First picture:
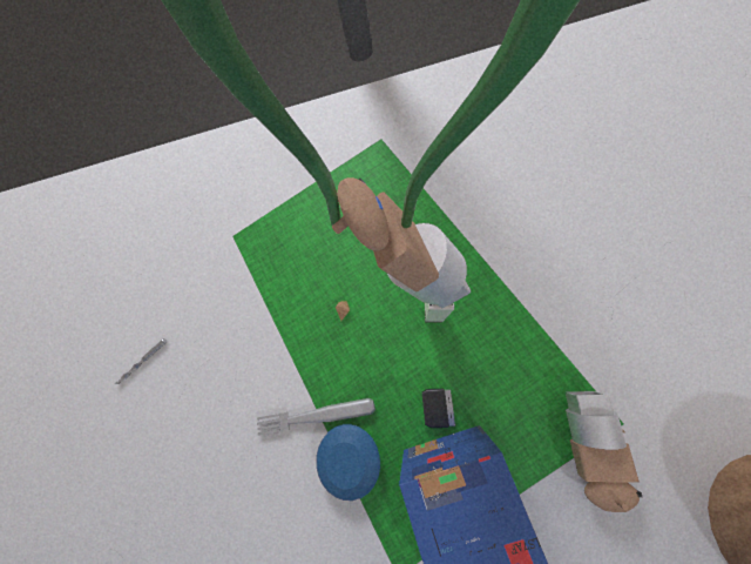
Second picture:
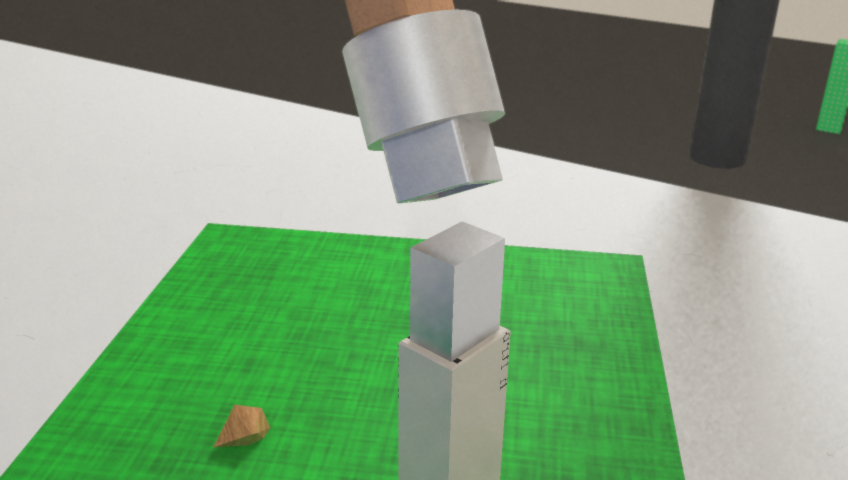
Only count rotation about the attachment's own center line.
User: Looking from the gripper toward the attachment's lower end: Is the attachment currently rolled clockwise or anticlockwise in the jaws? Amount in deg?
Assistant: 15° anticlockwise
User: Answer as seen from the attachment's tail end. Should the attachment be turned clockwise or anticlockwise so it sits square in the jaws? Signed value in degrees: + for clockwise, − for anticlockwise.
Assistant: 15
